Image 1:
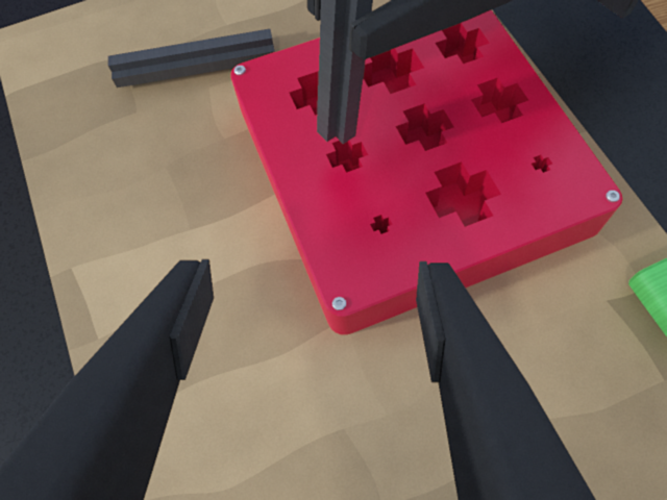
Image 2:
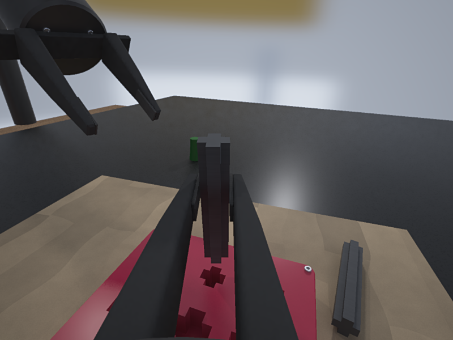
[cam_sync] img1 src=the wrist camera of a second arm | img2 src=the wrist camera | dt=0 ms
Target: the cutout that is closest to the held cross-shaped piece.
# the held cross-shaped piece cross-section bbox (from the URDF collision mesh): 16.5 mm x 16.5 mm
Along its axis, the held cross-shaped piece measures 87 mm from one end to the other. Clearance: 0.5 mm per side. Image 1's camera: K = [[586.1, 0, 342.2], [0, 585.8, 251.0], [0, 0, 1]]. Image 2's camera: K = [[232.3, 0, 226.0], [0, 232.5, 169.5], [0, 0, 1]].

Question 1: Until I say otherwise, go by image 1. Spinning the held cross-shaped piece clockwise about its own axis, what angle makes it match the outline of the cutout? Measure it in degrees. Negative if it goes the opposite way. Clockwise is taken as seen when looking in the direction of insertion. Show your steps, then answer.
Across its bottom, its midline runs from [321, 136] to [351, 118]
Matched to the cutout, that would run from [318, 132] to [354, 122]
So it's rolled about 18° counterclockwise
=> +18
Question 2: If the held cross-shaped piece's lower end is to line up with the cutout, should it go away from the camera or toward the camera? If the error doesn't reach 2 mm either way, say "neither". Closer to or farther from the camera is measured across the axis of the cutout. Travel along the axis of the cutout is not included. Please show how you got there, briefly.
Image 1: bottom at [336, 127], cutout at [347, 154]
Image 2: bottom at [216, 253], cutout at [212, 276]
Let g be the gap along the axis, d the offset away from image 1's camera, and s the offset to the right in image 1
s ≈ -3.7 mm
In image 1 it looks 11.5 mm out along the axis: 0.57 g + 0.82 d + 0.01 s = 11.5
In image 2 it looks 14.8 mm out along the axis: 0.64 g - 0.49 d - 0.59 s = 14.8
Solving: g = 19.9 mm, d = 0.2 mm
=> neither
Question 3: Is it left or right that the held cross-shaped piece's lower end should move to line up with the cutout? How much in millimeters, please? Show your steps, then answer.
Bottom at [336, 127], cutout at [347, 154]
Gap along the axis ≈ 19.9 mm
Pushed straight in, it lands at [339, 154]
Its miss has a component of 8.1 px left
Scale that way ≈ 2.21 px/mm
Offset = 8.1 / 2.21 = 3.7 mm
=> Right, 3.7 mm
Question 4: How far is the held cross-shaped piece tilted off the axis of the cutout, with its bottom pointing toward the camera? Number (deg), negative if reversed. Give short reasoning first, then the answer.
Bottom at [336, 127]
50 mm back along its center line: [344, 33]
If it were straight, that would be at [330, 38]
The difference has a component of 4.6 px away from the camera
At about 2.16 px/mm, that's 4.6 / 2.16 = 2.1 mm
Its rear end leans asin(2.1 / 50) = 2° that way, so its bottom points toward the camera
=> +2
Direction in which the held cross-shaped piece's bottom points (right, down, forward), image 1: [-0.06, 0.47, 0.88]
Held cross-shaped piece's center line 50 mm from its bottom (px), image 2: [215, 197]
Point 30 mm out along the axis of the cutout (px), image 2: [213, 245]
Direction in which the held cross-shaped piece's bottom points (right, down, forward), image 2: [-0.01, 0.85, 0.52]
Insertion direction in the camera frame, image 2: [-0.03, 0.90, 0.43]
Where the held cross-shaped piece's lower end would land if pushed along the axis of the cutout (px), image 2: [216, 273]
